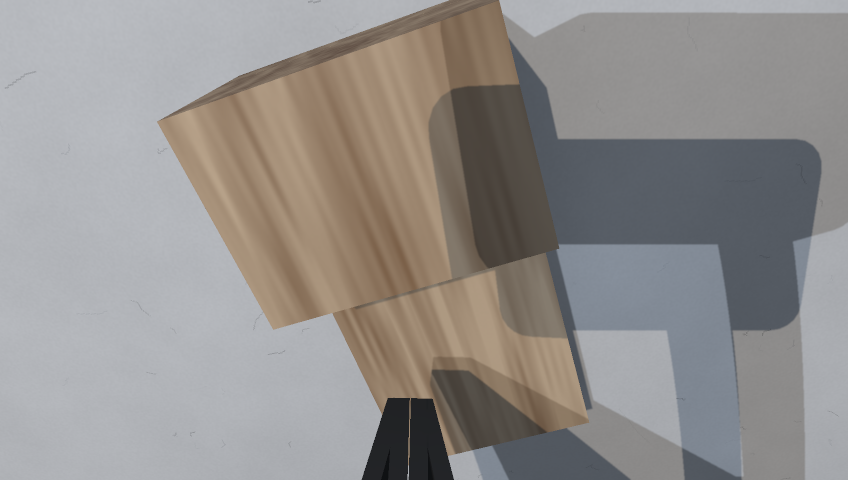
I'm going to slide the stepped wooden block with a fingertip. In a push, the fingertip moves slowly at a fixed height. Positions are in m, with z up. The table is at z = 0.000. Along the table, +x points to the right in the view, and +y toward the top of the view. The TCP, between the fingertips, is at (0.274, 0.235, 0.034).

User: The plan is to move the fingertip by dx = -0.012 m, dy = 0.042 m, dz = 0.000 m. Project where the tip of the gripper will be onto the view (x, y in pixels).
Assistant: (334, 214)

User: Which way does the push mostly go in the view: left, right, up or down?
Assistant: up

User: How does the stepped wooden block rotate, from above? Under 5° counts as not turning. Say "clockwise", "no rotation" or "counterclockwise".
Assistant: clockwise

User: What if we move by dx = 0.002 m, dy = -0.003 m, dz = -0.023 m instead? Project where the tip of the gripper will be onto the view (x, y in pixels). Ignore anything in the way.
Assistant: (421, 348)

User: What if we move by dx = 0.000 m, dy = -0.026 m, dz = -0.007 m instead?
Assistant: (411, 465)

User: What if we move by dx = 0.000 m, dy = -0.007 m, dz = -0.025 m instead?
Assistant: (412, 354)

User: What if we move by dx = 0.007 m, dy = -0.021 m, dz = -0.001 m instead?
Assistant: (443, 474)

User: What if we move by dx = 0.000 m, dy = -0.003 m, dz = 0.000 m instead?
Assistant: (410, 417)
